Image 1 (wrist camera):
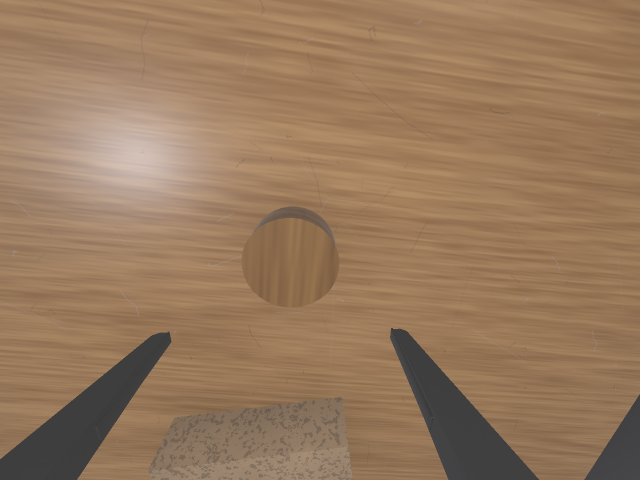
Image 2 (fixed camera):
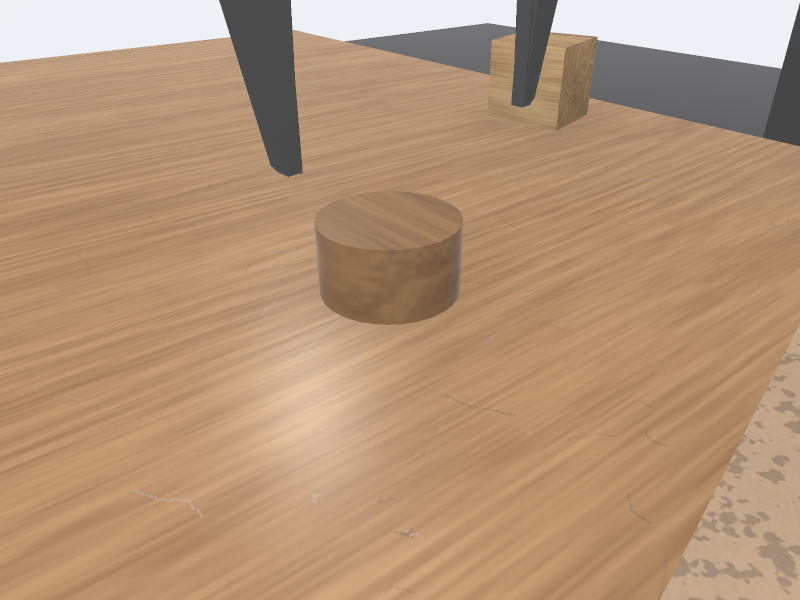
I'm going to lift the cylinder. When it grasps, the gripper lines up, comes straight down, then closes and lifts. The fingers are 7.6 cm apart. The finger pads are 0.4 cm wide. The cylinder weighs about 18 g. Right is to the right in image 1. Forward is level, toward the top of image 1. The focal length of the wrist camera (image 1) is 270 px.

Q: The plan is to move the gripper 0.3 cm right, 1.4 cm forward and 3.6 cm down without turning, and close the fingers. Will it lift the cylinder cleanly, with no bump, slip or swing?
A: Yes

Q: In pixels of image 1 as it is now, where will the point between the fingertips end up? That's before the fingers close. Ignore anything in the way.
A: (294, 257)

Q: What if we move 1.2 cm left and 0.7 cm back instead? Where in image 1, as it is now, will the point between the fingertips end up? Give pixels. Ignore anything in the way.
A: (249, 351)

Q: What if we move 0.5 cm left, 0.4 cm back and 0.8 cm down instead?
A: (271, 329)

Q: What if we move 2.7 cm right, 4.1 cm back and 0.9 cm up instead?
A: (358, 441)
